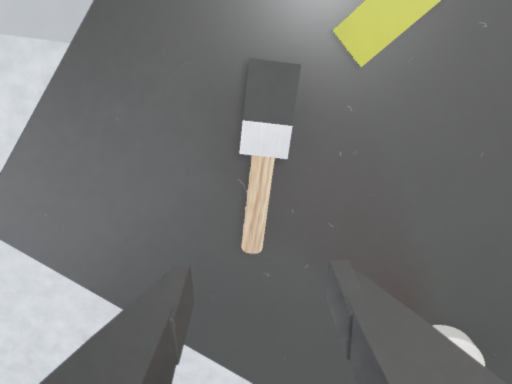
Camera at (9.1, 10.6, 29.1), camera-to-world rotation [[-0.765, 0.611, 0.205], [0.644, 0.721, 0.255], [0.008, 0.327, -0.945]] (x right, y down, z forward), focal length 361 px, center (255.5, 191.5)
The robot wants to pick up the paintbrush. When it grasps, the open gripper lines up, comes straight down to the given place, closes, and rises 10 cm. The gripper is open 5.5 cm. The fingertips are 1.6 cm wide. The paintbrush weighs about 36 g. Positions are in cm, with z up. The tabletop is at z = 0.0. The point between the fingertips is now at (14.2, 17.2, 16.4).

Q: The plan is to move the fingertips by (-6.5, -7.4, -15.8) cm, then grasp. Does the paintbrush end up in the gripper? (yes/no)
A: no
